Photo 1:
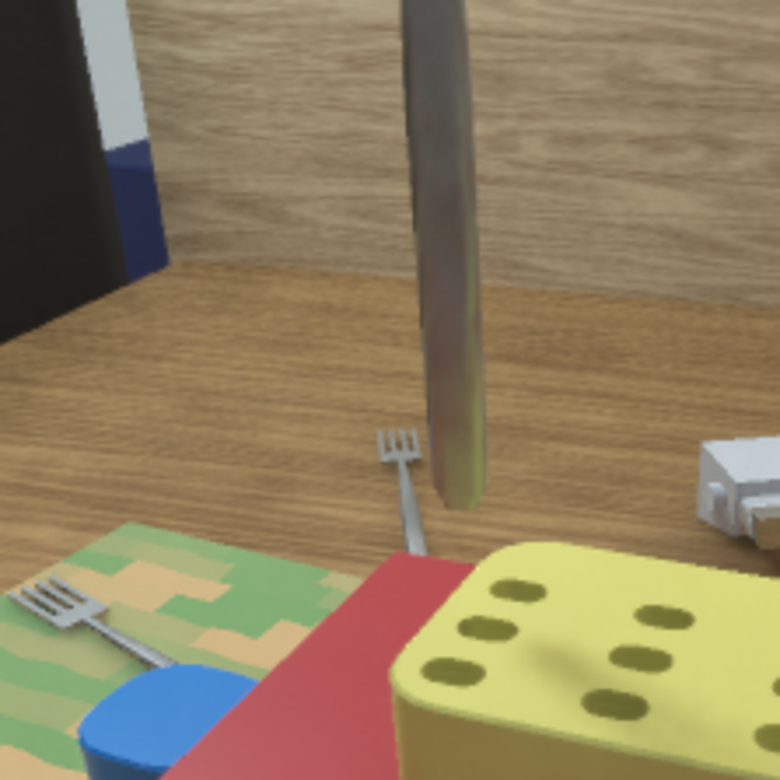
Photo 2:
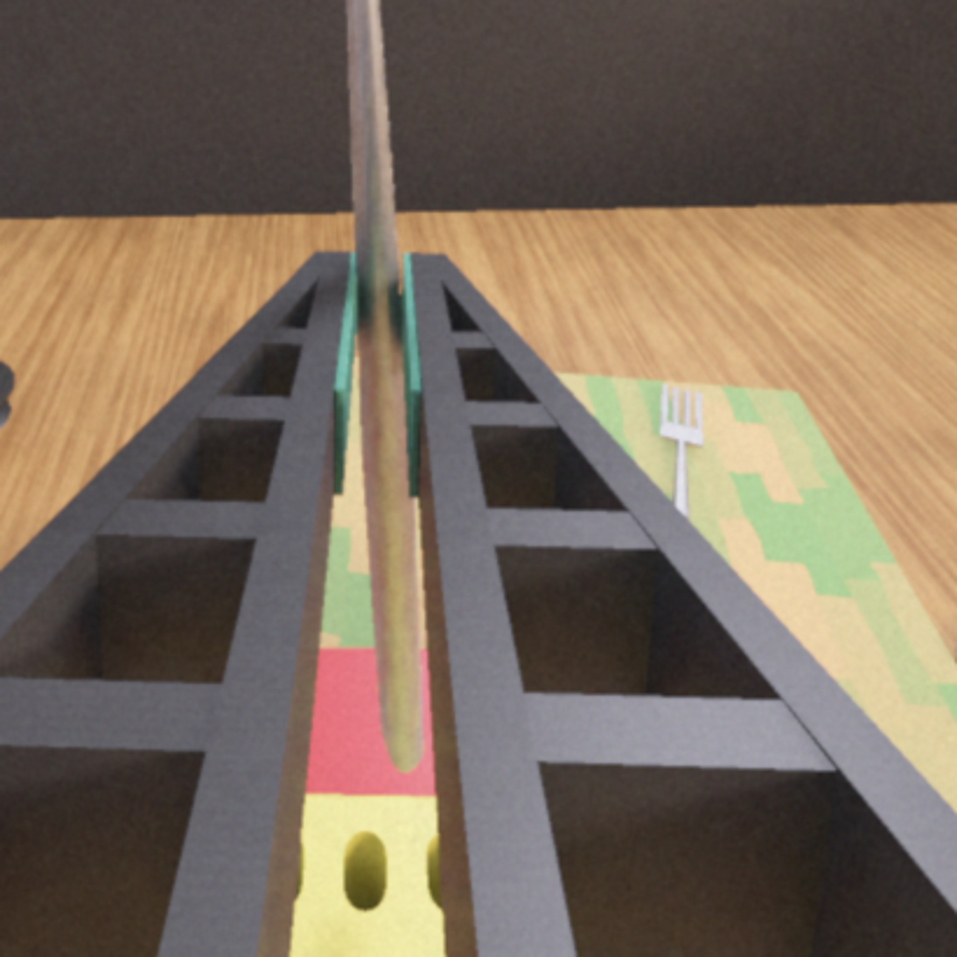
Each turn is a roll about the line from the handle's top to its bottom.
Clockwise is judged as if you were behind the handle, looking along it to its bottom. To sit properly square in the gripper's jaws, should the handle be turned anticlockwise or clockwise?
clockwise
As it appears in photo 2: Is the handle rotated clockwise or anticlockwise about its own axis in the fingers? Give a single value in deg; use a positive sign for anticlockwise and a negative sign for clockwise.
19.4
